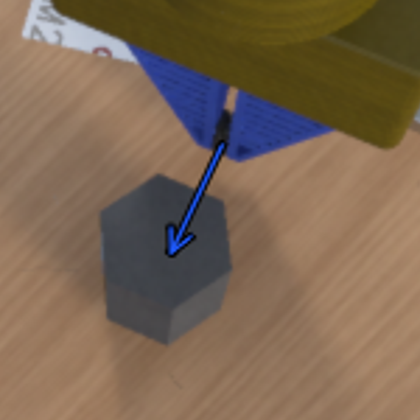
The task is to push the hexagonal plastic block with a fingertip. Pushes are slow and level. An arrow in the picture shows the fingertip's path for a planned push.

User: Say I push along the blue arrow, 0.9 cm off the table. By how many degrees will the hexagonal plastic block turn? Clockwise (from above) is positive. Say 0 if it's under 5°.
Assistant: 0
